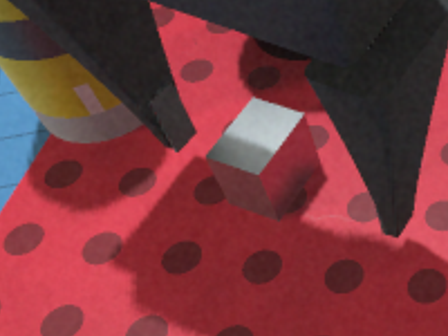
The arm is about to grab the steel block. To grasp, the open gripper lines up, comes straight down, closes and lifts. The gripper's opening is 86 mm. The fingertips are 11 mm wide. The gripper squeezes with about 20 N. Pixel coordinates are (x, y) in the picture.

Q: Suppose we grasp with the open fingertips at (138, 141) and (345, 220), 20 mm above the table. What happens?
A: It's held firmly, and lifts cleanly.
